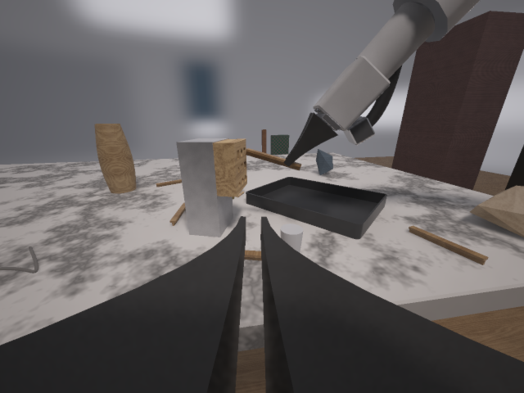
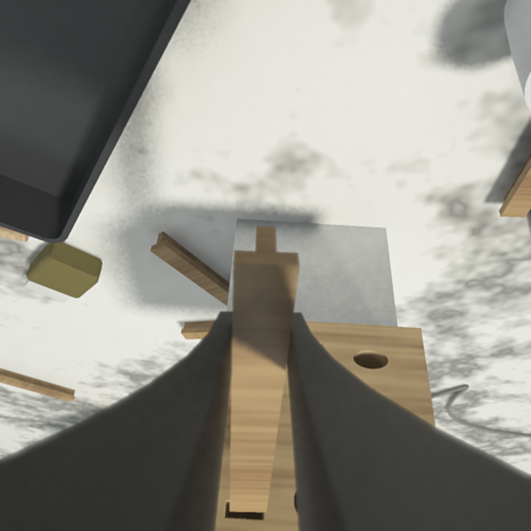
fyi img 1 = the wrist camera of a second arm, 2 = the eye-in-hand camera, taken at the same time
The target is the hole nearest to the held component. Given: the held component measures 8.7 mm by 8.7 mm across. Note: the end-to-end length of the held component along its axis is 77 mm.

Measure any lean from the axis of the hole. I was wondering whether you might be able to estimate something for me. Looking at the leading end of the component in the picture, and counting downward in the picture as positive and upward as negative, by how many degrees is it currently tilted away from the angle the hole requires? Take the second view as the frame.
+15°
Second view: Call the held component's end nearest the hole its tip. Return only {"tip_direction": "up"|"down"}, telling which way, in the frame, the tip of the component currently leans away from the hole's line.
{"tip_direction": "down"}
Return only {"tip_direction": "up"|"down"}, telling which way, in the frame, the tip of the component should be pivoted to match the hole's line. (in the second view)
{"tip_direction": "up"}
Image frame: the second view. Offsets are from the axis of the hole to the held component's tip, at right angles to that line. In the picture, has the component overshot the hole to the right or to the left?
It has overshot to the right.
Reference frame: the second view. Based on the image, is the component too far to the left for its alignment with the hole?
No
